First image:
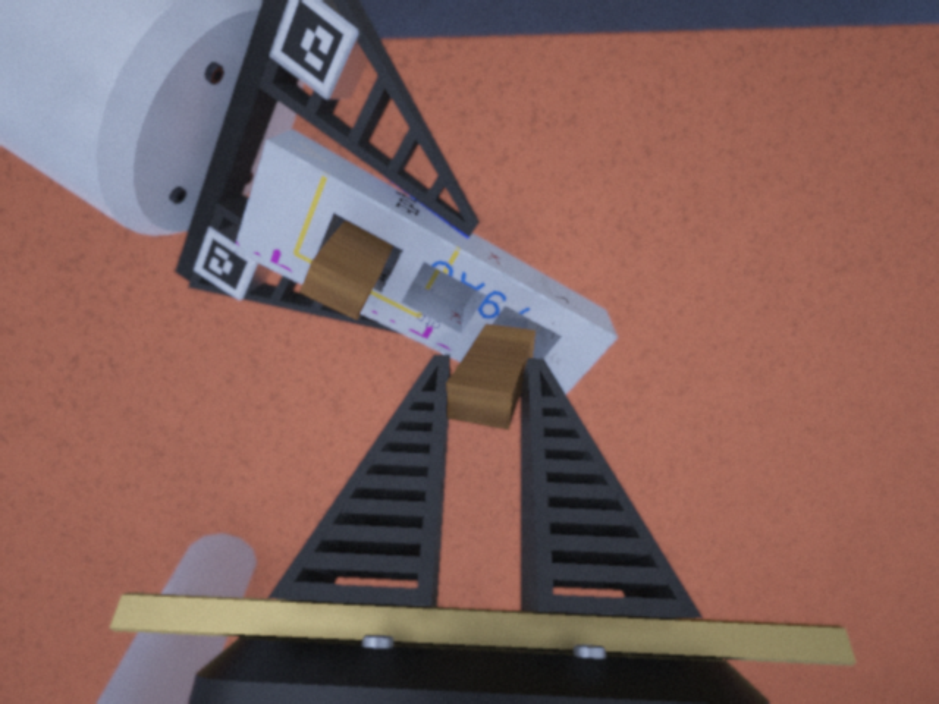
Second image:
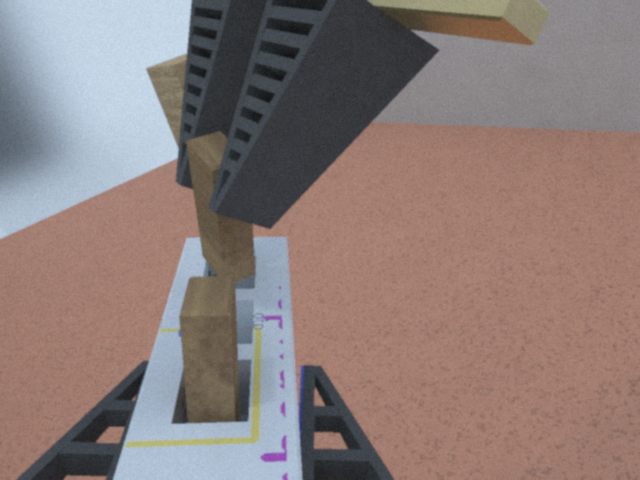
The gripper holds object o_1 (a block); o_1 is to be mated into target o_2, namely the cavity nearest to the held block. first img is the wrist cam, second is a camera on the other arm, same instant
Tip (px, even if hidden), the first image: (509, 340)
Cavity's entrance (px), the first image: (520, 339)
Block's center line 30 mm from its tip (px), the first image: (485, 390)
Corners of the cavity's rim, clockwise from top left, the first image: (505, 305), (562, 336), (533, 370), (478, 342)
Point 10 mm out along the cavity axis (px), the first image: (522, 358)
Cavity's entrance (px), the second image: (229, 271)
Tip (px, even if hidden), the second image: (228, 266)
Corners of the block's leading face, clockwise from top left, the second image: (205, 258), (231, 248), (252, 275), (226, 286)
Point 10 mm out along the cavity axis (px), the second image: (228, 239)
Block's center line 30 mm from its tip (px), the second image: (219, 175)
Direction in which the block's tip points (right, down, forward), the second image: [-0.02, 0.76, 0.65]
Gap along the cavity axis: 3.5 mm
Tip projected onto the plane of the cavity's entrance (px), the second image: (229, 278)
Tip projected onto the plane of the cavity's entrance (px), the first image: (509, 334)
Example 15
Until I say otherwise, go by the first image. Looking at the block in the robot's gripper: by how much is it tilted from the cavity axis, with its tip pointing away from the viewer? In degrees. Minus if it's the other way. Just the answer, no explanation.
11
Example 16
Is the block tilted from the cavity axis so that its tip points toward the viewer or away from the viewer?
Away
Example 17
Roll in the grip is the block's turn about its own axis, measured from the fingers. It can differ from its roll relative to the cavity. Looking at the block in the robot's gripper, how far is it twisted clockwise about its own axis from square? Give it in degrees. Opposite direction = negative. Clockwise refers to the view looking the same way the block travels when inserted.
0
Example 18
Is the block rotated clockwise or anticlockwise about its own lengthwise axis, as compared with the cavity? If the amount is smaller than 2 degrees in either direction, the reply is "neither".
Anticlockwise
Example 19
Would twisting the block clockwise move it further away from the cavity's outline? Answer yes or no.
No
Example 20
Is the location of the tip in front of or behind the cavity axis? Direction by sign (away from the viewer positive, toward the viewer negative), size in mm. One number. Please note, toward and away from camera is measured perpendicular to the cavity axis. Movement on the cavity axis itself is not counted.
-2.1
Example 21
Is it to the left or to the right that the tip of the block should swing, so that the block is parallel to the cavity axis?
Left
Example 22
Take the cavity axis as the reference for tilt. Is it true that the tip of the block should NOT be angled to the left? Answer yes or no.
no
